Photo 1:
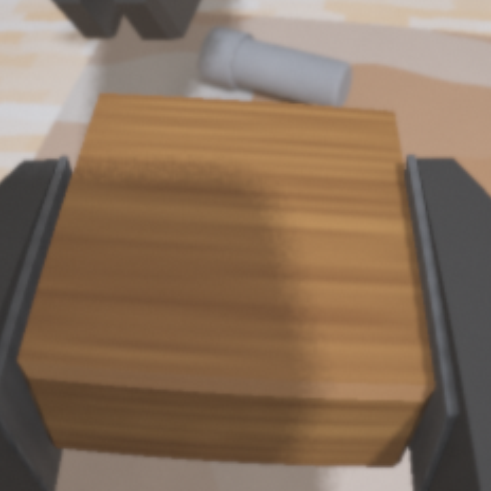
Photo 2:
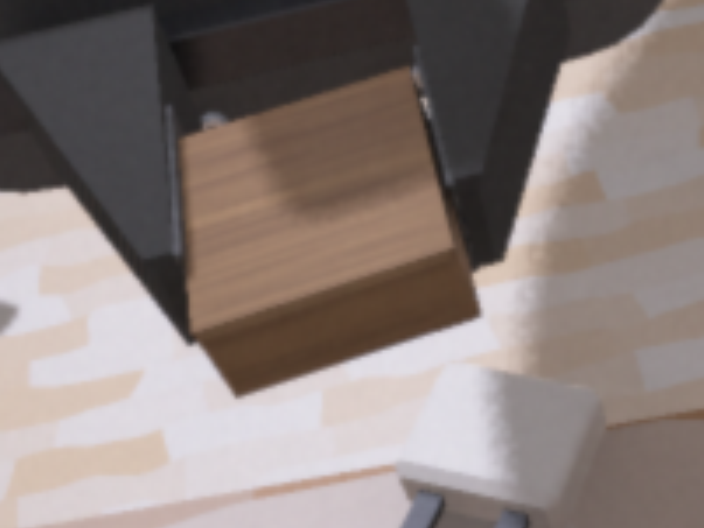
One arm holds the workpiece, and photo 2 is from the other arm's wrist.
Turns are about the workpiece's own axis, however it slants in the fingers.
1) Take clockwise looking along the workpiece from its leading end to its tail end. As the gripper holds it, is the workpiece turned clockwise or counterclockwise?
counterclockwise

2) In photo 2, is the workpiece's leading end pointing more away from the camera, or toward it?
toward
